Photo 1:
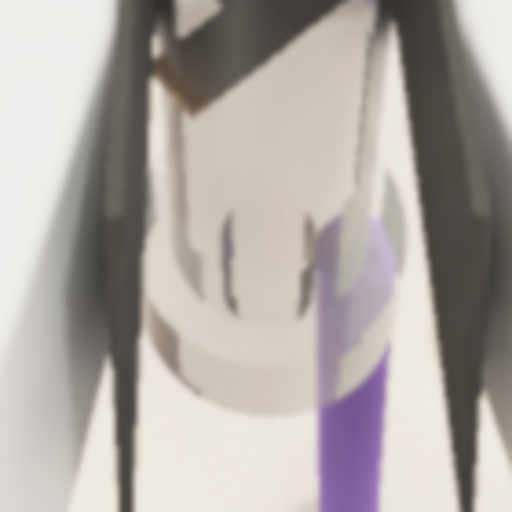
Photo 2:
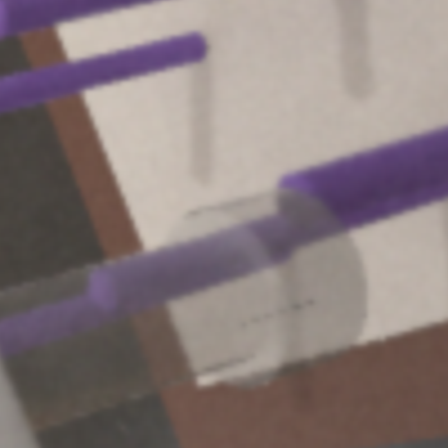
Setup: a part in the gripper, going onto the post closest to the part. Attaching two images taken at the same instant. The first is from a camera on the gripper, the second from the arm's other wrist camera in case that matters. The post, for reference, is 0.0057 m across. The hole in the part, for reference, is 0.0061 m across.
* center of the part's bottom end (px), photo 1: (268, 286)
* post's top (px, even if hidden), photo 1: (356, 244)
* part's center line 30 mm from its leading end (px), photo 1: (272, 81)
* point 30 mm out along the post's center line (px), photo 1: (362, 36)
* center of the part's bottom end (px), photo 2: (298, 274)
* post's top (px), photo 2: (289, 202)
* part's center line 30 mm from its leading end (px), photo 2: (41, 353)
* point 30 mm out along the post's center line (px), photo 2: (32, 283)
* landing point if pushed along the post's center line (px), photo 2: (308, 270)
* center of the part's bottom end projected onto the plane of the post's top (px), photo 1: (268, 293)

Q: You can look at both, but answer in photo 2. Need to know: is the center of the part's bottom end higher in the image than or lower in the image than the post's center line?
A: lower

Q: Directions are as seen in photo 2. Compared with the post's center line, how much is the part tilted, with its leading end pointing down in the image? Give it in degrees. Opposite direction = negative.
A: 1

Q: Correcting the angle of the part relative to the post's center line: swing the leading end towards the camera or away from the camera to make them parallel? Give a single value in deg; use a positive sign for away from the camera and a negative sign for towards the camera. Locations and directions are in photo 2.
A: -1
